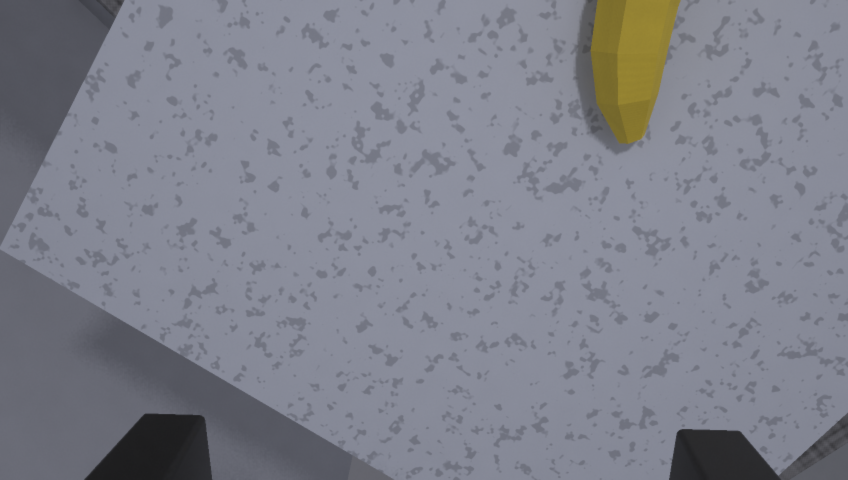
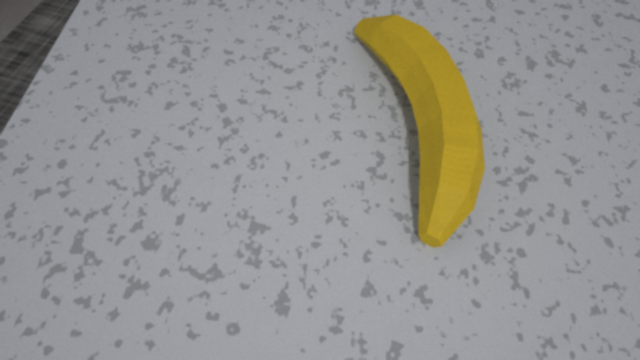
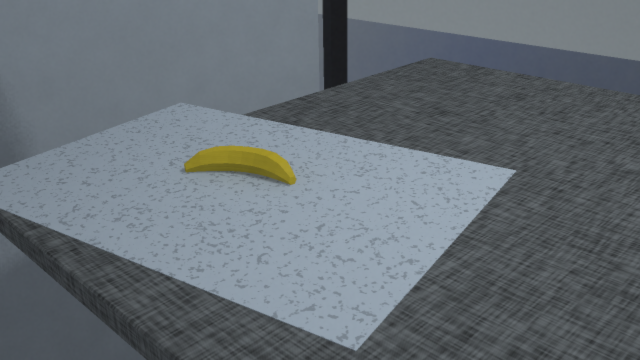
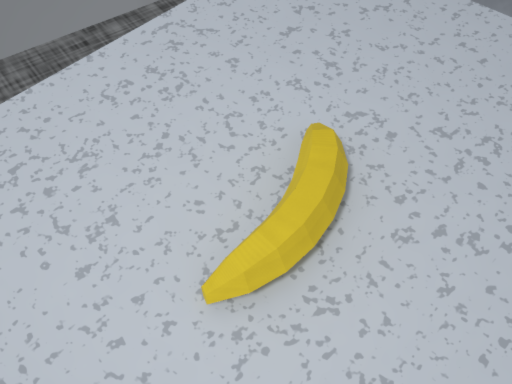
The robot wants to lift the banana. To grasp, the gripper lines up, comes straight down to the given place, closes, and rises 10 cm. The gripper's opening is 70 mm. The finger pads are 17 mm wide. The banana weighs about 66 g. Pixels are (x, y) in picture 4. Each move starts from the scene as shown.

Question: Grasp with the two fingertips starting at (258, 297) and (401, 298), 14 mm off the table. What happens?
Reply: A finger hits the banana on the way in.

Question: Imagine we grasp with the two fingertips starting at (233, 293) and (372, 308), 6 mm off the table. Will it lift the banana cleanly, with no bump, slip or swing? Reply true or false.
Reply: false

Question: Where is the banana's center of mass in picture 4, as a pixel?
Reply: (297, 206)

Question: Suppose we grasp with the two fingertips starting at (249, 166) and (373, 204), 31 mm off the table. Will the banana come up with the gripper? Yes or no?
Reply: No

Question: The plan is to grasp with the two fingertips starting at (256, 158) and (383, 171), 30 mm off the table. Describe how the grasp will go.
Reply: The fingers miss it, and close on air.

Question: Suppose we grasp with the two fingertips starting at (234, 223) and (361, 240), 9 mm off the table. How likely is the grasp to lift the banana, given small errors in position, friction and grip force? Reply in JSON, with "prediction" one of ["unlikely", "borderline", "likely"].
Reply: {"prediction": "likely"}

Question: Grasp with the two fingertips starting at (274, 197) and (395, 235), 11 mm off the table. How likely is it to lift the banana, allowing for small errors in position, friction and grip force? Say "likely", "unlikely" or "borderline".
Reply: likely
